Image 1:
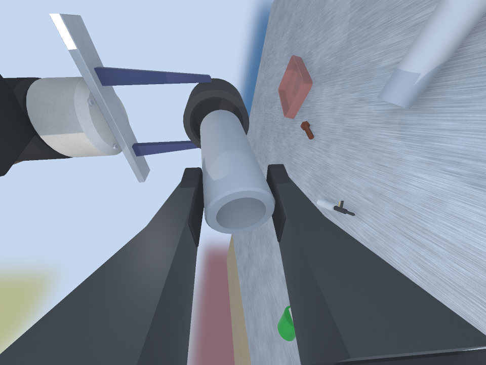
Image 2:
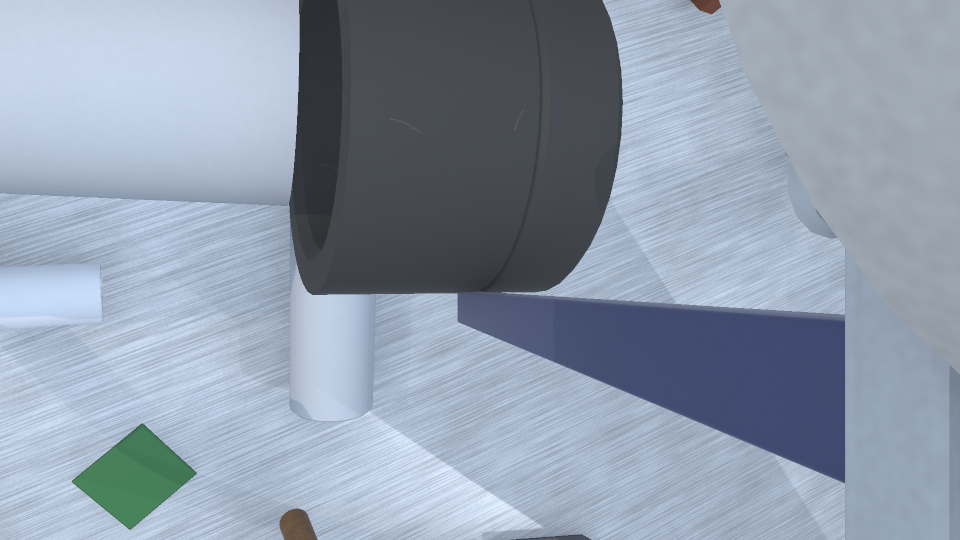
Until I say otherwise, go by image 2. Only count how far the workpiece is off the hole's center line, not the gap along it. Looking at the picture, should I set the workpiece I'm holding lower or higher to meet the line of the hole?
lower

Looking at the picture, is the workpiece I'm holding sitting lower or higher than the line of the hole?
higher

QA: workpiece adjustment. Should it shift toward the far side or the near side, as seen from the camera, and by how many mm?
Near side, 3.4 mm

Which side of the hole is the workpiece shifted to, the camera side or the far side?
The far side, 3.4 mm.

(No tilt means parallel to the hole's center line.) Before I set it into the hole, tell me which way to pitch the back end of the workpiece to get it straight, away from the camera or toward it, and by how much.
Toward the camera by 5°

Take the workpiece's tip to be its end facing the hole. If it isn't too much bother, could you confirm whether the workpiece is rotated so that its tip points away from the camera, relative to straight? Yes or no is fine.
No

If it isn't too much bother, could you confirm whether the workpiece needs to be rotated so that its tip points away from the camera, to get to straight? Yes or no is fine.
Yes
